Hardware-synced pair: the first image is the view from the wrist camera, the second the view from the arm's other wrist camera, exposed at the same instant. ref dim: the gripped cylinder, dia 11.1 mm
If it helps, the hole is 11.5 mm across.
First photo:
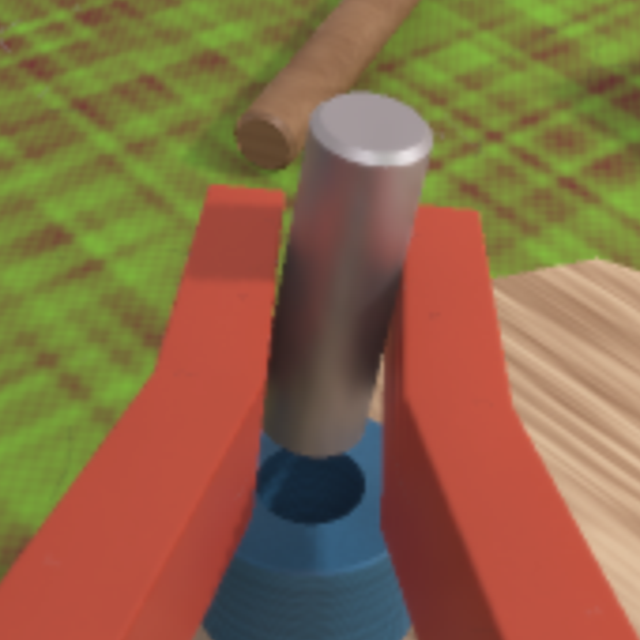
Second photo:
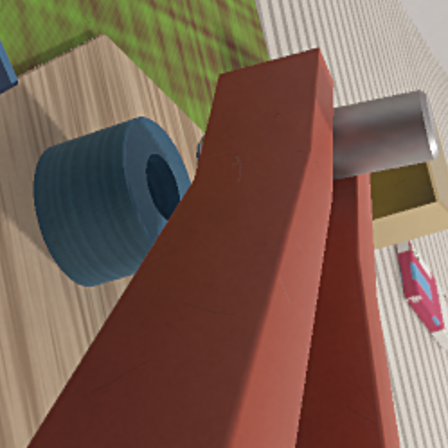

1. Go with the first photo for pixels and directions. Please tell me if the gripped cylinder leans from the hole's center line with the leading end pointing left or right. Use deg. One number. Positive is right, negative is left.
-7.2
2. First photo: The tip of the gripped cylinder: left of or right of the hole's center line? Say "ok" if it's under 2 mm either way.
ok
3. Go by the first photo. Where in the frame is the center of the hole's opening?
(310, 483)
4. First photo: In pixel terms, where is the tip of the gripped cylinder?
(310, 423)
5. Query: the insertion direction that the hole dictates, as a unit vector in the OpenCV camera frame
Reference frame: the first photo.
[-0.04, 0.81, 0.58]
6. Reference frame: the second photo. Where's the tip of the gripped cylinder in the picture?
(206, 169)
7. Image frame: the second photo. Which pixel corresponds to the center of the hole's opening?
(163, 187)
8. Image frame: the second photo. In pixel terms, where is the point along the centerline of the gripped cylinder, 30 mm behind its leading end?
(389, 132)
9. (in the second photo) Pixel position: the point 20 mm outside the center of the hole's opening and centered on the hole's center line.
(276, 152)
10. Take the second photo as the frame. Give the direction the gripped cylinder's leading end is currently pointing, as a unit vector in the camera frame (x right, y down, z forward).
[-0.96, 0.21, 0.18]
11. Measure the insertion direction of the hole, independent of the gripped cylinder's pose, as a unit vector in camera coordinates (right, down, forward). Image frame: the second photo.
[-0.92, 0.31, 0.25]
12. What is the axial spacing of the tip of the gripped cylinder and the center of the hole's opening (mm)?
7.8 mm
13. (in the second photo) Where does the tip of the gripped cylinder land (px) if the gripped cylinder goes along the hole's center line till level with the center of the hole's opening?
(163, 183)
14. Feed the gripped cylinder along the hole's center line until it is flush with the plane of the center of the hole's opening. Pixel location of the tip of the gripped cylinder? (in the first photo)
(308, 478)
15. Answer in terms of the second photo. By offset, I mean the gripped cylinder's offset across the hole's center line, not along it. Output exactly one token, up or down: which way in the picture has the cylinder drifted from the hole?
up
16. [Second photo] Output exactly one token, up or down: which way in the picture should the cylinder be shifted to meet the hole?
down
